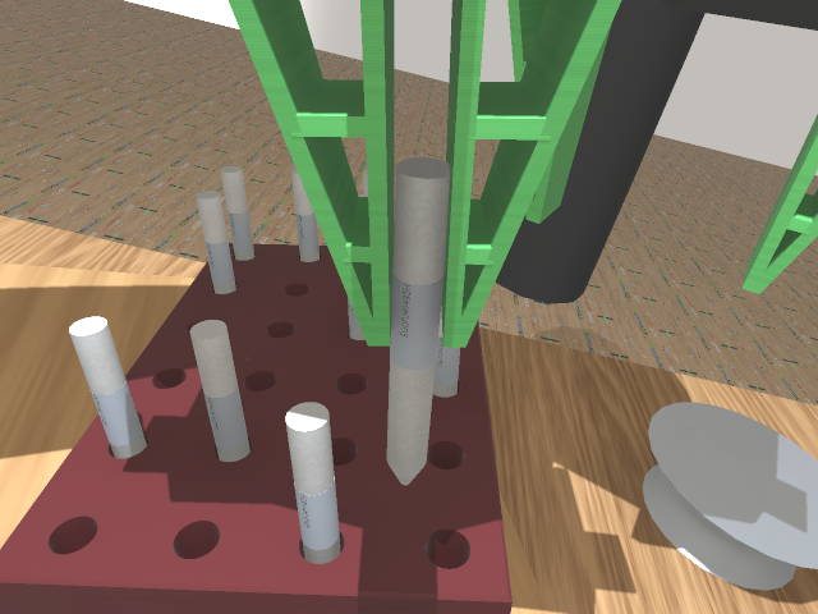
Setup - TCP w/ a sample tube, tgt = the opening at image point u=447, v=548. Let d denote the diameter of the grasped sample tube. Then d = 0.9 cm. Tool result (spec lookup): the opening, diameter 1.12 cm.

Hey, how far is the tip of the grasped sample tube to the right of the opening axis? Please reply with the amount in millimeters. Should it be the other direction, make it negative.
-10.9
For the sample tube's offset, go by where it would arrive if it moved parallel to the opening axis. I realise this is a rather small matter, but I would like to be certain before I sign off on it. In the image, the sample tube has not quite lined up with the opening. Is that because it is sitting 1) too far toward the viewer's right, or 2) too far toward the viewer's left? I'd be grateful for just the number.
2
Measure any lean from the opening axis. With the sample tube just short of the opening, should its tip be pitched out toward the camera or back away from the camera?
Out toward the camera
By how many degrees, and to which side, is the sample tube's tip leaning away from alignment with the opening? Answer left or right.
2 degrees, left
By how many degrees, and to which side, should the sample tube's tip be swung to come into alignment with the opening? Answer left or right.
2 degrees, right
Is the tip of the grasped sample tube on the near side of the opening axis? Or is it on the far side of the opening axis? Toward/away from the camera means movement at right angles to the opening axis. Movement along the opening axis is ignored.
Far side
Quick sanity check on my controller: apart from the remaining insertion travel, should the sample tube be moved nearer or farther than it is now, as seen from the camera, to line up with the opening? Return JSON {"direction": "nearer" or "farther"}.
{"direction": "nearer"}
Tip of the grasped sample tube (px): (405, 481)
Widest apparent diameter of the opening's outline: 46 px
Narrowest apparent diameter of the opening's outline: 39 px
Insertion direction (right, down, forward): [-0.01, 0.85, 0.53]
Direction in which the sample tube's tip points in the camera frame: [-0.04, 0.82, 0.58]
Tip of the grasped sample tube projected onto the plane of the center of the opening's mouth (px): (404, 535)
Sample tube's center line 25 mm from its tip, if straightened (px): (405, 399)
